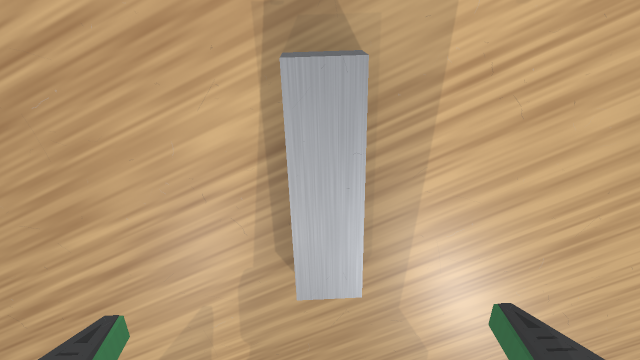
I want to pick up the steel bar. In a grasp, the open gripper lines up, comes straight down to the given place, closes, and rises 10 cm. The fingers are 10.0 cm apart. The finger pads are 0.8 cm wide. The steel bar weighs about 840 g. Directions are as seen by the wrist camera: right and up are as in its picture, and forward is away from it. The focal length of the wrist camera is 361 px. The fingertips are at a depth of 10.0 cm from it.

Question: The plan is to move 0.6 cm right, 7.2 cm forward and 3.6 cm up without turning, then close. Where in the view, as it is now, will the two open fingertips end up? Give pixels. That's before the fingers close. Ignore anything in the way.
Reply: (221, 186) and (431, 182)

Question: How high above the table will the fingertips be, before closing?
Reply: 2.8 cm

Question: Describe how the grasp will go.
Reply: The fingers miss it, and close on air.

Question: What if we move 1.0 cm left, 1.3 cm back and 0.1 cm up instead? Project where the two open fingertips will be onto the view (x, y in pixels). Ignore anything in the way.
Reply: (57, 345) and (475, 331)

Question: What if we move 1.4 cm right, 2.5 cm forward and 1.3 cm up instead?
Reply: (207, 256) and (497, 249)

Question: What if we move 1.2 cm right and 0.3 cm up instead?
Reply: (172, 315) and (532, 303)

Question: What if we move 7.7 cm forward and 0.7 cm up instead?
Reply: (212, 247) and (416, 242)

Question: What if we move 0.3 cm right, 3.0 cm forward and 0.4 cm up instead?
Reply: (181, 280) and (459, 272)
